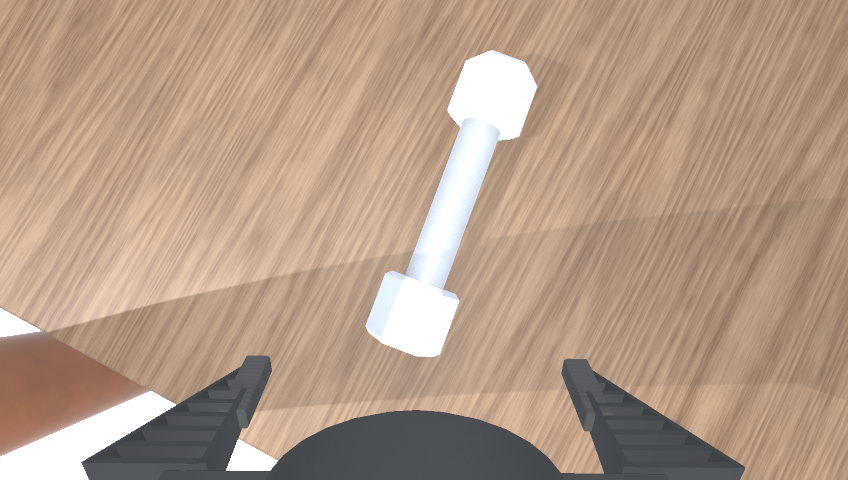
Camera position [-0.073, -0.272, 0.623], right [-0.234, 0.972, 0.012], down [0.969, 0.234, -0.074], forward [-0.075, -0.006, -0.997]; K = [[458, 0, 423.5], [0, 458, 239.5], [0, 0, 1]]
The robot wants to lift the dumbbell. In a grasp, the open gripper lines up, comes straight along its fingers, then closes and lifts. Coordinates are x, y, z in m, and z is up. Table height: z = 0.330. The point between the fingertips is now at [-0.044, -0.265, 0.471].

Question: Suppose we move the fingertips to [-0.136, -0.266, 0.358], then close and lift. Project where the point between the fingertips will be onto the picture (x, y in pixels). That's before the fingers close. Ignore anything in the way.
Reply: [453, 171]

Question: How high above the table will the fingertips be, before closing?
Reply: 0.028 m

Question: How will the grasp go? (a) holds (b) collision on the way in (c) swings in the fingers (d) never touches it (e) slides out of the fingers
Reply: e

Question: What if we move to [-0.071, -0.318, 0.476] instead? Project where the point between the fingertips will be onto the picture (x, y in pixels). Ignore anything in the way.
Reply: [276, 248]

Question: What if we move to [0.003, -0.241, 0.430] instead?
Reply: [450, 473]
